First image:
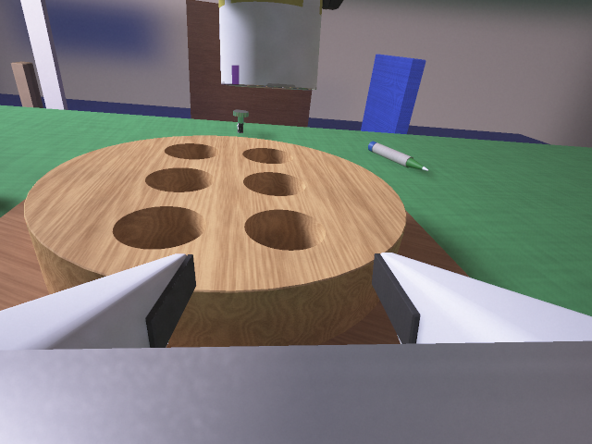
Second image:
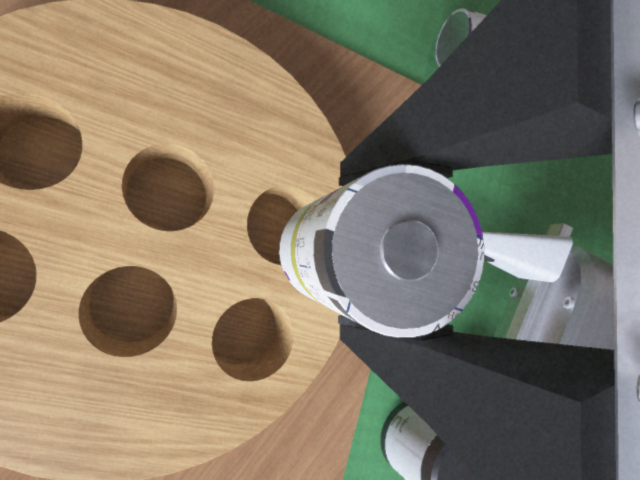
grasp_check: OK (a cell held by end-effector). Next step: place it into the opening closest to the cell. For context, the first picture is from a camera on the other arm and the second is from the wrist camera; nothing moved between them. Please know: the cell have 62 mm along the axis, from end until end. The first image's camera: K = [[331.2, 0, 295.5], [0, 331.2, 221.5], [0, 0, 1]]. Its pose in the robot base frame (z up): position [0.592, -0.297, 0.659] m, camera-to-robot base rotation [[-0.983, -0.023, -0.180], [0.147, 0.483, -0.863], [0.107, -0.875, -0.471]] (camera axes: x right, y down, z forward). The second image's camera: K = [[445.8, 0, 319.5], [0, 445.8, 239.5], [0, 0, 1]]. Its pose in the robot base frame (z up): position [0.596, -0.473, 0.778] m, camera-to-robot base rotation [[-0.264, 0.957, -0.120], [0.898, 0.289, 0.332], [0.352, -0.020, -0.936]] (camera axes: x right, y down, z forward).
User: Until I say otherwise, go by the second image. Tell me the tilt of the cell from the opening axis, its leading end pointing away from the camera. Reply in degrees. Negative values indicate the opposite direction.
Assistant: 8
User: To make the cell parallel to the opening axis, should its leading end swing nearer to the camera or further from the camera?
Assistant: Nearer
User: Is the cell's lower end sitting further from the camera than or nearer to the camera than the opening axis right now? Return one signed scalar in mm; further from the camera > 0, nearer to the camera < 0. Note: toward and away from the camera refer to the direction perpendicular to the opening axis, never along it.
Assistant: -3
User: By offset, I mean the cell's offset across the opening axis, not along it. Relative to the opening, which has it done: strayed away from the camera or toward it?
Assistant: toward
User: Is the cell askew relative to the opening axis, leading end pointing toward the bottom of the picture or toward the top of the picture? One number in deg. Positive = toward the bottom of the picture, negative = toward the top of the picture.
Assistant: 1
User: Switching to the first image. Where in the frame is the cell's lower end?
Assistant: [269, 87]
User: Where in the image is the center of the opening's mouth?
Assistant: [285, 227]
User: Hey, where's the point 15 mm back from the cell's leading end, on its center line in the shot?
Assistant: [270, 39]
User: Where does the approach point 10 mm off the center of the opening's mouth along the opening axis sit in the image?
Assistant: [287, 207]
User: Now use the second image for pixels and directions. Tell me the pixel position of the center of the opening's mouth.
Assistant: [286, 225]
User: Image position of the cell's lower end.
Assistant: [330, 250]
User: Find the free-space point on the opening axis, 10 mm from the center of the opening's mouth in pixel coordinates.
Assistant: [293, 224]
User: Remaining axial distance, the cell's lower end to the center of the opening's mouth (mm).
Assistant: 57 mm
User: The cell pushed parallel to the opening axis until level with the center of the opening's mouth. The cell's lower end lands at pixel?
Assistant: [282, 250]
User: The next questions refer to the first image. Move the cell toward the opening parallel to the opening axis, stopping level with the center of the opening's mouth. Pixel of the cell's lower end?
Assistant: [260, 228]
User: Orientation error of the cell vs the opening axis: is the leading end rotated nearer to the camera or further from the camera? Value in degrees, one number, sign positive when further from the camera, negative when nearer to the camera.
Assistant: -7
